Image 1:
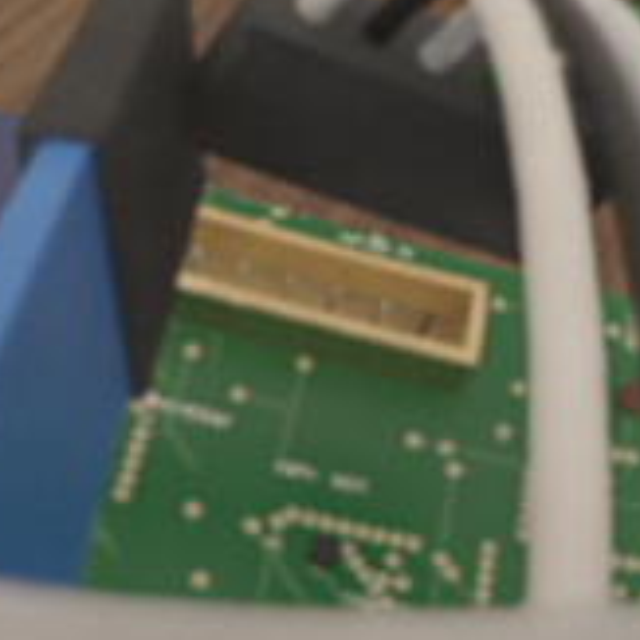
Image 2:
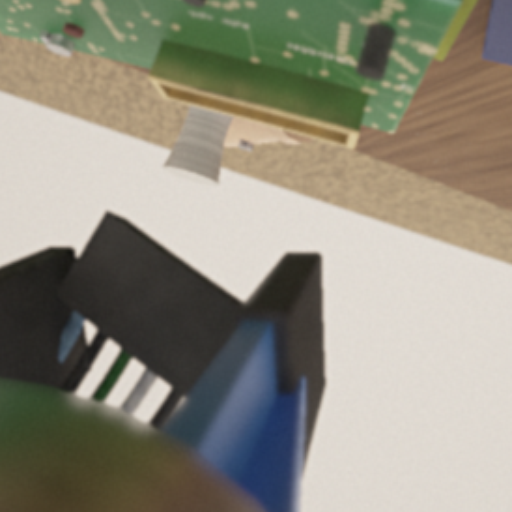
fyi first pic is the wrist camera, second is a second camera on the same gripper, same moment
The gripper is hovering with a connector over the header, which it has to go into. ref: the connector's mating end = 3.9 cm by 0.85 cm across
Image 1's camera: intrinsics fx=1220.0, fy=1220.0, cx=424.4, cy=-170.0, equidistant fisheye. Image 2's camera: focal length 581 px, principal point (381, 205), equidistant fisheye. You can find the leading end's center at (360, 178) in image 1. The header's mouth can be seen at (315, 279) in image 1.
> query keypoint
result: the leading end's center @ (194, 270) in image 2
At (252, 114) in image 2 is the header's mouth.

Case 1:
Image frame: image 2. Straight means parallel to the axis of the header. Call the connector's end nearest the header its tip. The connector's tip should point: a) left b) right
a
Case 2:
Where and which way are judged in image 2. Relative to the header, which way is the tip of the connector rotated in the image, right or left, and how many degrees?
Right, 17 degrees
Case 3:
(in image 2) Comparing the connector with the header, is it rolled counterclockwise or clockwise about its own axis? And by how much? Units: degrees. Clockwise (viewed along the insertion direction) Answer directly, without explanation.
counterclockwise, 8°
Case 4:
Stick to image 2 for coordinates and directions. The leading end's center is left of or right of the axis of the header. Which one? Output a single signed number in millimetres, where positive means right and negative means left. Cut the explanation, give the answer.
-1.9
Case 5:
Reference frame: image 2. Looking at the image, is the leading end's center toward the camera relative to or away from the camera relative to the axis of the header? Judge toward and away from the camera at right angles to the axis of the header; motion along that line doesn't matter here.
toward
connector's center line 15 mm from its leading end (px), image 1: (440, 94)
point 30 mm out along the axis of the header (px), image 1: (367, 130)
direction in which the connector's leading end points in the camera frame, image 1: [-0.52, 0.68, 0.51]
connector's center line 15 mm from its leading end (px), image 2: (152, 340)
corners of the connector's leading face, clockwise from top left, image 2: (106, 208), (126, 217), (289, 331), (280, 332)
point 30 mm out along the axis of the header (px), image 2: (208, 260)
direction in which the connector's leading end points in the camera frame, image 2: [0.53, -0.84, 0.16]
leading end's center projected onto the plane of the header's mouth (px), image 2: (246, 100)
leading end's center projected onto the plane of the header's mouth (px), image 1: (304, 336)
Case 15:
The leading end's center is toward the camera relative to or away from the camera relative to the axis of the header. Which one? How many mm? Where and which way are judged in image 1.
toward, 8.4 mm
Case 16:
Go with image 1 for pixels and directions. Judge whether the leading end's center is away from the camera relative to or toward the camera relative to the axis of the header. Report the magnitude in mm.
toward, 8.4 mm
